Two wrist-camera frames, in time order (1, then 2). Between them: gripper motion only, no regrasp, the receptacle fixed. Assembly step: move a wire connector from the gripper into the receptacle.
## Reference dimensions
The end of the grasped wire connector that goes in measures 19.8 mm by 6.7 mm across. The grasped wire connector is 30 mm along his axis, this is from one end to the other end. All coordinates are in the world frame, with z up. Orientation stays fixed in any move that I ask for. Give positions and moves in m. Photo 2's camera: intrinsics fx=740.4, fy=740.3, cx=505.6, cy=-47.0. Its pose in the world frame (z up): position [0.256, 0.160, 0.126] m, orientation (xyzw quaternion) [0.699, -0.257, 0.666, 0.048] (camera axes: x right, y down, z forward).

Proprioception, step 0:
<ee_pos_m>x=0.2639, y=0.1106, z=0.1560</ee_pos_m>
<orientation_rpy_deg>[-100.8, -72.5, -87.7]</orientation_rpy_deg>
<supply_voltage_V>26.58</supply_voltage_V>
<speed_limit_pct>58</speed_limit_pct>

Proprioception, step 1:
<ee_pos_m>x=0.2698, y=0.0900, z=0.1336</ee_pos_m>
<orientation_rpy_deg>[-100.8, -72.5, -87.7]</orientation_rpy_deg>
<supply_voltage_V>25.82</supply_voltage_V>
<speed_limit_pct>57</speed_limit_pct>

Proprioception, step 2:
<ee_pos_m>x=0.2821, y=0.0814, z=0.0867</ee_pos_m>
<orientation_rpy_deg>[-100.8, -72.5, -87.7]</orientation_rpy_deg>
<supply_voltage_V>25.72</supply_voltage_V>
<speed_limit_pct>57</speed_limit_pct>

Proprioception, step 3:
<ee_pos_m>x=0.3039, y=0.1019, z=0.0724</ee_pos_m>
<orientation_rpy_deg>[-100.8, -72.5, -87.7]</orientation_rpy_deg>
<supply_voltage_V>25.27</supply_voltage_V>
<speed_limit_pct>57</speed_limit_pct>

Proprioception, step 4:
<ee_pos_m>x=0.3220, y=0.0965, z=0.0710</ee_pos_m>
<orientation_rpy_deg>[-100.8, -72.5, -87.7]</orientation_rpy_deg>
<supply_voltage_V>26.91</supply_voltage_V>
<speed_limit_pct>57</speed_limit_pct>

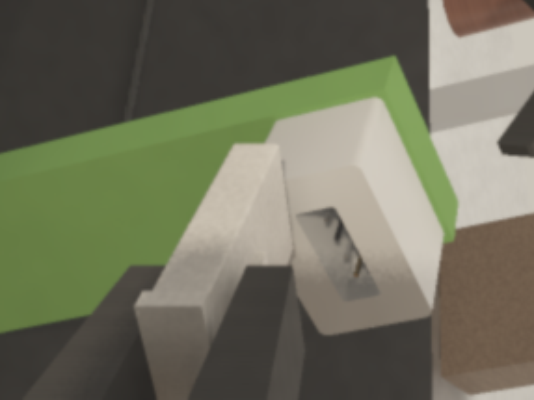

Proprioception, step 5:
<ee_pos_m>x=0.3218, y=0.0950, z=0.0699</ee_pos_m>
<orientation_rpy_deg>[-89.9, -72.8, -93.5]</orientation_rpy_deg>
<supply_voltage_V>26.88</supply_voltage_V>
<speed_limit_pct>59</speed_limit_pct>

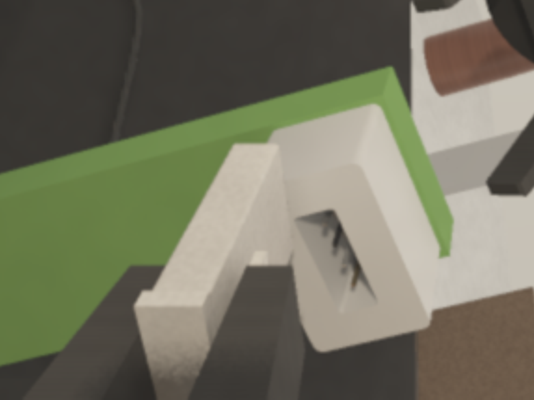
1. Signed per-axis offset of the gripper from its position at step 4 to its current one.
x=-0.0002, y=-0.0015, z=-0.0011
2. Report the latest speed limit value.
59%
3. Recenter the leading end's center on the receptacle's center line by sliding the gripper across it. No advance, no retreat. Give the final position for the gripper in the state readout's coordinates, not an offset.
x=0.3202, y=0.0784, z=0.0742
